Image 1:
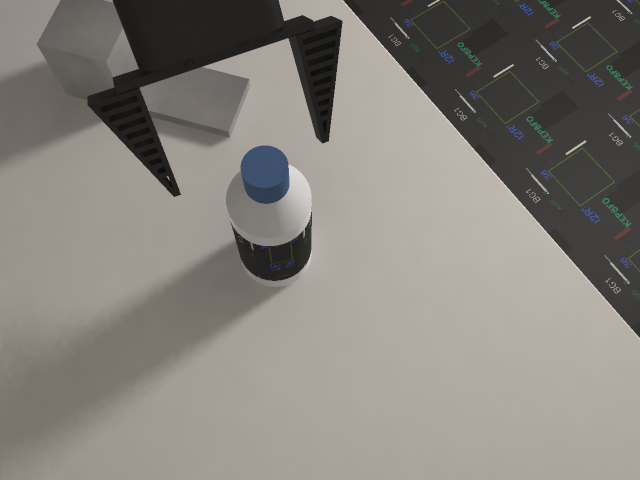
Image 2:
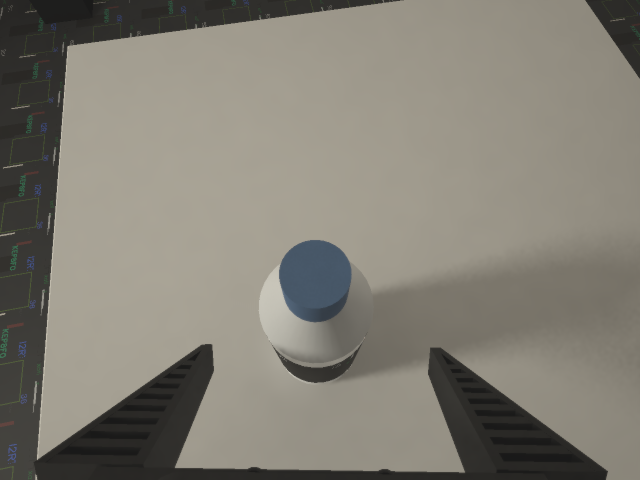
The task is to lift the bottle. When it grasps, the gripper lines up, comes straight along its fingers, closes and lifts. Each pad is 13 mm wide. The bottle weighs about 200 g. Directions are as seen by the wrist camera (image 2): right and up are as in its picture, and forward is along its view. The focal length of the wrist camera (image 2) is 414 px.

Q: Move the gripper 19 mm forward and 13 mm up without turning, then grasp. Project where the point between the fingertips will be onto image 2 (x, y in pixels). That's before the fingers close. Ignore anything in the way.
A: [321, 320]

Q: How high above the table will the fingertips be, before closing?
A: 91 mm

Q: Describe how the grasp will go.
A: It's held firmly, and lifts cleanly.

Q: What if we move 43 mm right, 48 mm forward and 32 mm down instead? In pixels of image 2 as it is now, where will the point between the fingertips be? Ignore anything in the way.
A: [396, 392]
